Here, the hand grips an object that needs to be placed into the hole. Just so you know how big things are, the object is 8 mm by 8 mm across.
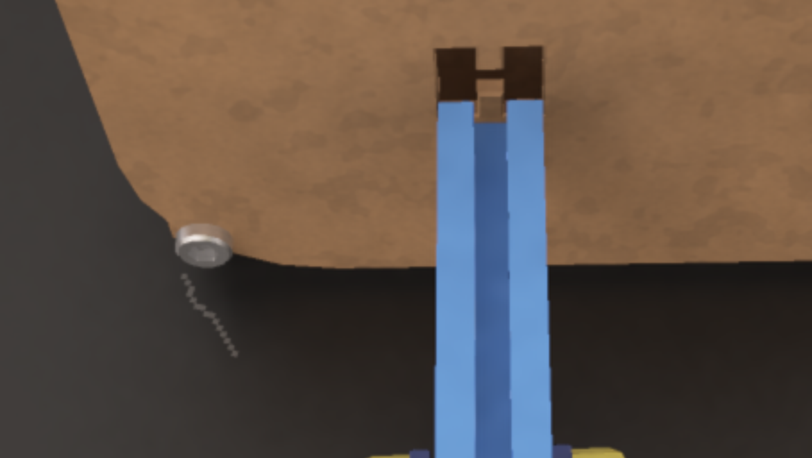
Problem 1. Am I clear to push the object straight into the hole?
Yes. It's lined up and straight, so slide it straight in.
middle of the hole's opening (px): (490, 83)
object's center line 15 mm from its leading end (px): (492, 292)
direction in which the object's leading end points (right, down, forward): [0.01, -0.90, 0.43]
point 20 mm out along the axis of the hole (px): (491, 297)
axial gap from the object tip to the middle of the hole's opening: 4.6 mm
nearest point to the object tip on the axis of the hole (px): (490, 129)
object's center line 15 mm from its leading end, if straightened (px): (491, 292)
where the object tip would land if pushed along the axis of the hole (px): (490, 82)
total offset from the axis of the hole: 0.1 mm
